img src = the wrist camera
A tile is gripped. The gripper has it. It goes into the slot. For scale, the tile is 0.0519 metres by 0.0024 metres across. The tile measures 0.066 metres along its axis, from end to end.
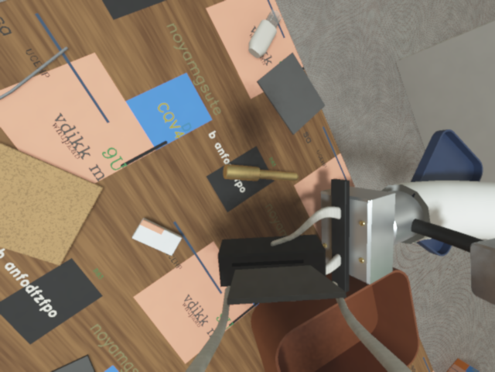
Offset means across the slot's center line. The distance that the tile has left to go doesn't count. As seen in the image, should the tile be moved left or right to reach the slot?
Left
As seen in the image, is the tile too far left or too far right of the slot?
Too far right
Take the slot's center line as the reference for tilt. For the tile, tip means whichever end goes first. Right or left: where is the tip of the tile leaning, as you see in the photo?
left
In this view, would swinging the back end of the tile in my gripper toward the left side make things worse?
No
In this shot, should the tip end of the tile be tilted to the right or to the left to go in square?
It should be tilted to the right.
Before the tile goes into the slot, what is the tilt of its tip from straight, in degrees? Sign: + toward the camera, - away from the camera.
-18°
